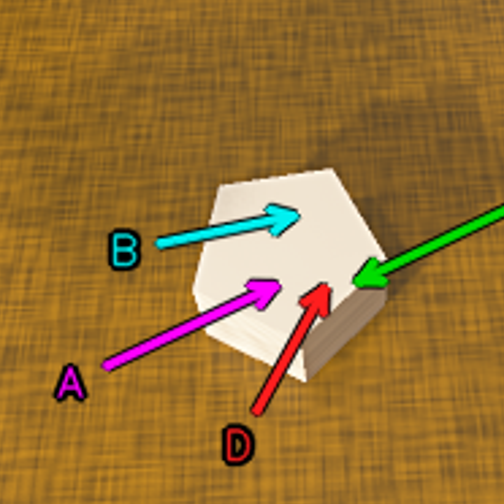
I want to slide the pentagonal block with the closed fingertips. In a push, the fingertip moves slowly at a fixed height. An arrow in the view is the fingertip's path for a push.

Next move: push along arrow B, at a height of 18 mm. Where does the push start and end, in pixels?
From (159, 243) to (293, 215)

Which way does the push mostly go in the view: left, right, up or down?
right

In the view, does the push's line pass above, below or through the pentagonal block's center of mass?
Above it

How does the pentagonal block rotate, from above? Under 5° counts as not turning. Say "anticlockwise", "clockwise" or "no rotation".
clockwise
